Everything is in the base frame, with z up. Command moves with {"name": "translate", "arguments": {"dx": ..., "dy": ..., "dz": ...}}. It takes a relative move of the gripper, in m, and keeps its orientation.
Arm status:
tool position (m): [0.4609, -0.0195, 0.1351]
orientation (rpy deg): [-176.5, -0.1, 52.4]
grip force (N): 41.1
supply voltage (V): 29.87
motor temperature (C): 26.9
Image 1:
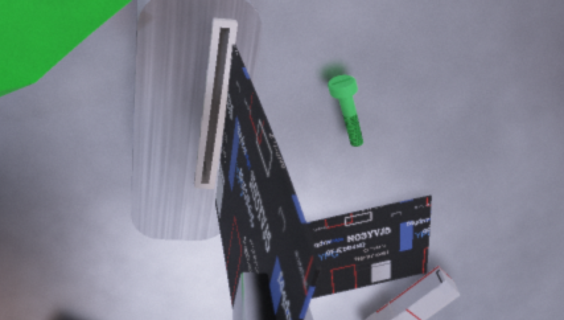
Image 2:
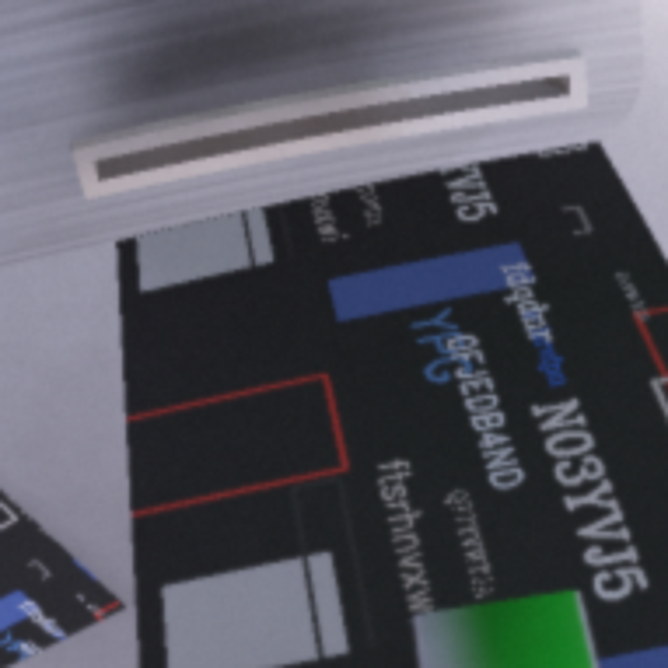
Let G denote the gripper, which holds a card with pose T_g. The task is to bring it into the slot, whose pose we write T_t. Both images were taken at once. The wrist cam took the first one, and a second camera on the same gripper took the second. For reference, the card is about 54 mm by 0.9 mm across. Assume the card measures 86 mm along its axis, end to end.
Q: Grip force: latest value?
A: 41.1 N
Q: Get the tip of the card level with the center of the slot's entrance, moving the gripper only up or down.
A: {"name": "translate", "arguments": {"dx": 0.0000, "dy": 0.0000, "dz": -0.0128}}
